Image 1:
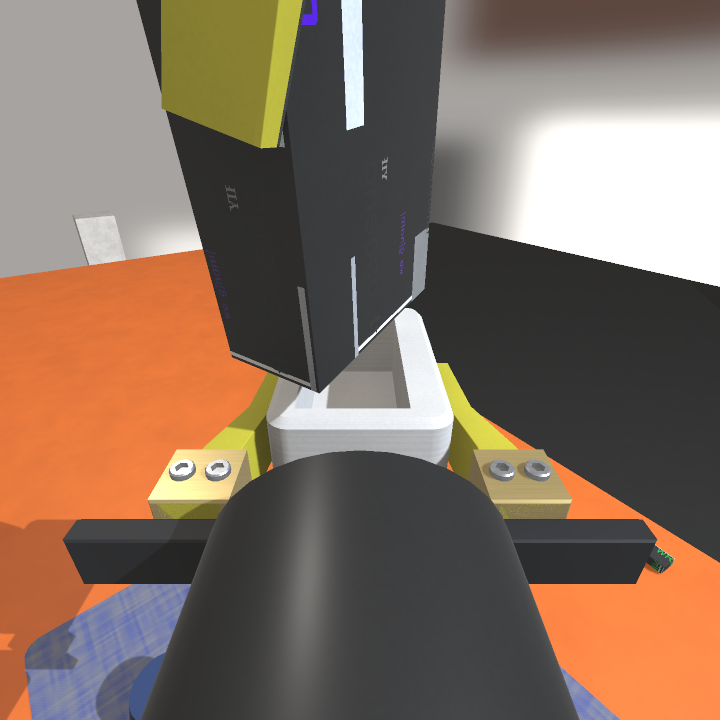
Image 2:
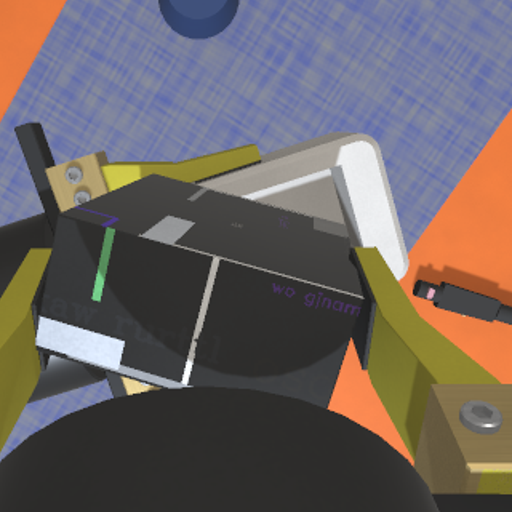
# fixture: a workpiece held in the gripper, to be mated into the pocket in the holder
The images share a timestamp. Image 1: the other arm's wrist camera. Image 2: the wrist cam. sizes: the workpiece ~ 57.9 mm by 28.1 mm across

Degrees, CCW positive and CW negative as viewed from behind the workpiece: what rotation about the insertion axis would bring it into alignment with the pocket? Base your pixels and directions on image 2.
32°
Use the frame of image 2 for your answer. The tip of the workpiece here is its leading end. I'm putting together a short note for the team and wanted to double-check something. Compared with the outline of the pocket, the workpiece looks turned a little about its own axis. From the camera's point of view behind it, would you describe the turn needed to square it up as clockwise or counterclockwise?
Counterclockwise
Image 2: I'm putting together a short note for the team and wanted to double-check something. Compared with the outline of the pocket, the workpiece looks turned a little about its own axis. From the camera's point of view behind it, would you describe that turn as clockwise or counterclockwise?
Clockwise
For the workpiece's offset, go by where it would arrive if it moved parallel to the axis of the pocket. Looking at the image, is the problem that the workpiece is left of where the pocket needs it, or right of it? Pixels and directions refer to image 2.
It's left of it.
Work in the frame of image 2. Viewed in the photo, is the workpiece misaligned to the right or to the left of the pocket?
Left
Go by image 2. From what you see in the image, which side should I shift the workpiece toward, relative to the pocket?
The right
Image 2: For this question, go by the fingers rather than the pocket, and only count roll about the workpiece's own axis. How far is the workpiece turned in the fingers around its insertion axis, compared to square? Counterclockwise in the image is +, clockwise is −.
-14°
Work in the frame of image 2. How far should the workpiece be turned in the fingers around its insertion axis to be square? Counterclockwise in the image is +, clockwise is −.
14°
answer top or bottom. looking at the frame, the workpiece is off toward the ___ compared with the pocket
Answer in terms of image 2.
top
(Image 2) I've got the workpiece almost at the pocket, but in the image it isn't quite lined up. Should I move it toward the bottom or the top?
bottom
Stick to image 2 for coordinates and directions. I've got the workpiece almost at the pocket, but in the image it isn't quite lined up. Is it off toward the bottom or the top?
top
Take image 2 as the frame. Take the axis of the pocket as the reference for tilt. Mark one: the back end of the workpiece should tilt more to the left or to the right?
right
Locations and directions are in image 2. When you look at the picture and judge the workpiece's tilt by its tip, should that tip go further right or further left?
The tip should go further left.
